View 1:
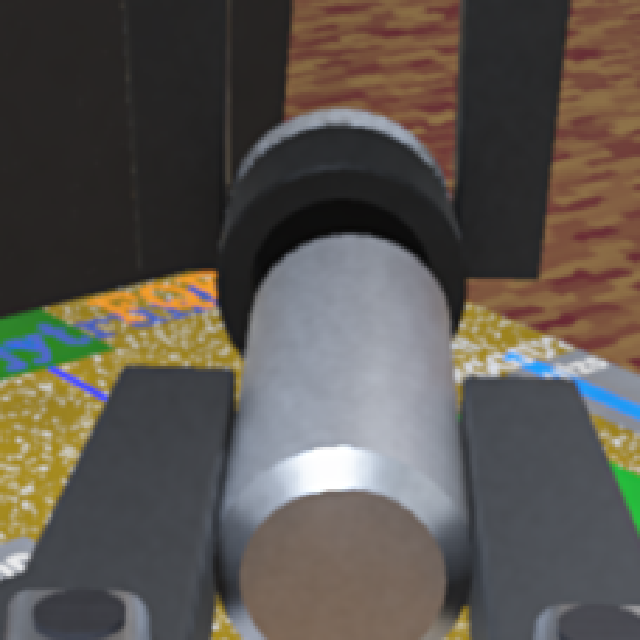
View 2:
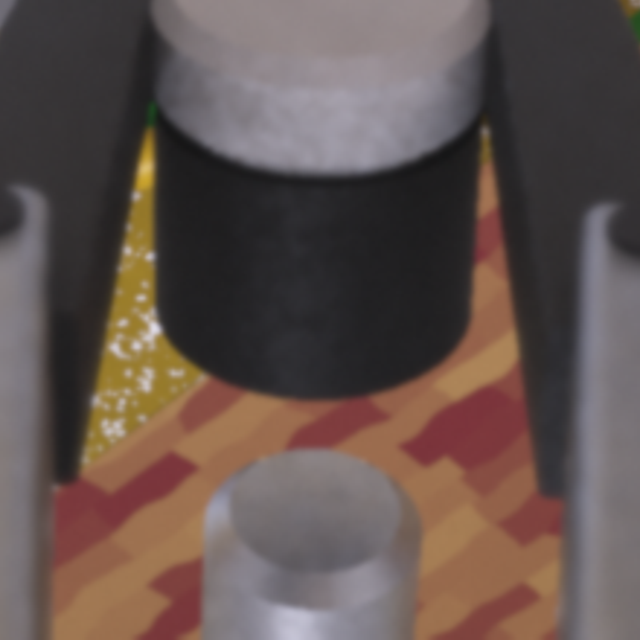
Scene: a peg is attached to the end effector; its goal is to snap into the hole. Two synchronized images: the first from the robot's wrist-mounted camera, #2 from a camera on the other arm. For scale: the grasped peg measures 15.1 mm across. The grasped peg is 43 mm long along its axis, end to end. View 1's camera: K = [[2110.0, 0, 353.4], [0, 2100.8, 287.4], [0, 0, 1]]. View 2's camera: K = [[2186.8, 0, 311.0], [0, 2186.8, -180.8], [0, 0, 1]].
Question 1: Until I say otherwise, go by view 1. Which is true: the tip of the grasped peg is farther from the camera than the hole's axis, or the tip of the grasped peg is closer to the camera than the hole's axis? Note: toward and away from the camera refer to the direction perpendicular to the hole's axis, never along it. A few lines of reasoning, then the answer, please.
View 1: tip at (350, 321), hole at (341, 287)
View 2: tip at (314, 508), hole at (313, 303)
Let g be the gap along the axis, d the offset away from view 1's camera, and s the offset to the right in view 1
s ≈ 0.6 mm
In view 1 it looks 2.6 mm out along the axis: 0.29 g + 0.96 d - 0.01 s = 2.6
In view 2 it looks 13.8 mm out along the axis: 0.81 g - 0.58 d + 0.04 s = 13.8
Solving: g = 15.6 mm, d = -2.0 mm
Answer: closer
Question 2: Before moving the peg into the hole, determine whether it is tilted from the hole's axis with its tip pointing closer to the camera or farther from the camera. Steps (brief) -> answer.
If it were straight, the peg would be seen about 18° from end-on
It's seen about 20° from end-on
Its tail end leans 20 - 18 = 2° farther from the camera, so its tip points closer to the camera
Answer: closer
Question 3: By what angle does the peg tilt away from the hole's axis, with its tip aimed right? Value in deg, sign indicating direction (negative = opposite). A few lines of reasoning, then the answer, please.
Tip at (350, 321)
30 mm back along its center line: (345, 486)
If it were straight, that would be at (356, 464)
The difference has a component of 11.8 px left
At about 15.84 px/mm, that's 11.8 / 15.84 = 0.7 mm
Its tail end leans asin(0.7 / 30) = 1° that way, so its tip points right
Answer: 1
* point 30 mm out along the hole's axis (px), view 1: (345, 409)
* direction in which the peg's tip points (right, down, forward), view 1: [0.01, -0.33, 0.94]
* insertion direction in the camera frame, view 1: [-0.01, -0.29, 0.96]
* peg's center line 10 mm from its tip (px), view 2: (308, 615)
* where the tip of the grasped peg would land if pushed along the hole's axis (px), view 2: (320, 321)
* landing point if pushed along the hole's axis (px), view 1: (348, 266)
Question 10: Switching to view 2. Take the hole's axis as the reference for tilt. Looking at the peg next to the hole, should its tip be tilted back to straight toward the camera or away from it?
Its tip should be tilted back away from the camera.
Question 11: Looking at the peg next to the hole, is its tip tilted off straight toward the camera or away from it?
Its tip is tilted off toward the camera.
